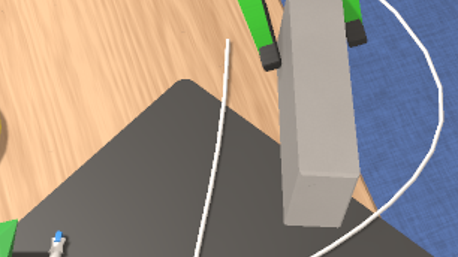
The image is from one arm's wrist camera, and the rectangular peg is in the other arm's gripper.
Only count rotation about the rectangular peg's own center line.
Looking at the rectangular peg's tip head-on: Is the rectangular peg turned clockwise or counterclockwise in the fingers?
Clockwise

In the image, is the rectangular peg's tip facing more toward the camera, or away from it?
Toward

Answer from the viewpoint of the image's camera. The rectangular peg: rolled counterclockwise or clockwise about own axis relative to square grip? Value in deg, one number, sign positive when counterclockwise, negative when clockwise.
-22

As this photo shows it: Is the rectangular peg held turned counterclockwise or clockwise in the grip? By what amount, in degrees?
Clockwise, 22 degrees

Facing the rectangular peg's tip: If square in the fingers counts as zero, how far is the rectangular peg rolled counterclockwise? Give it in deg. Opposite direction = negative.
-22
